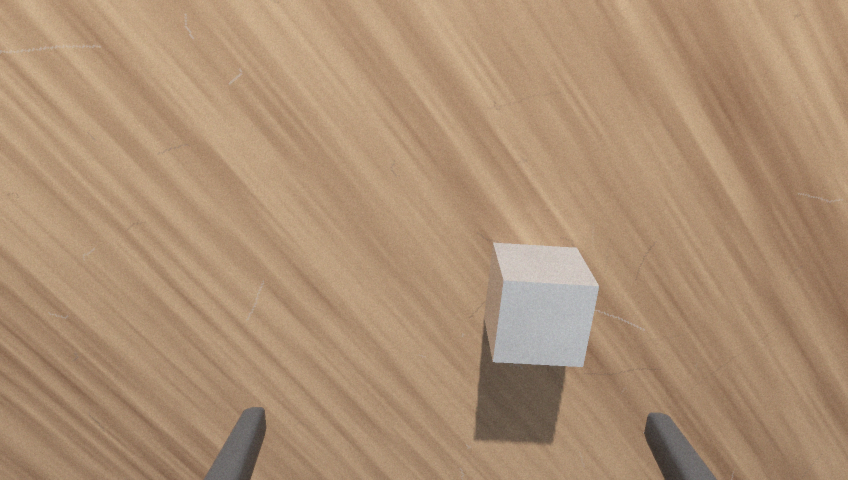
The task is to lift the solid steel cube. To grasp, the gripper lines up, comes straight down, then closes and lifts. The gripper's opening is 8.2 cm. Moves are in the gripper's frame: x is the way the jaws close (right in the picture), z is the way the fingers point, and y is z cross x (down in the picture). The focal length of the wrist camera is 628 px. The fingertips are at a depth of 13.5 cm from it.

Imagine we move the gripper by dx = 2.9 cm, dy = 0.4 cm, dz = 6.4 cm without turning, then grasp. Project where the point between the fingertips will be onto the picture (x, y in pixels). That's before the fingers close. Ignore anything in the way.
[536, 299]

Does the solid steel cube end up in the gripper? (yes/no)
yes
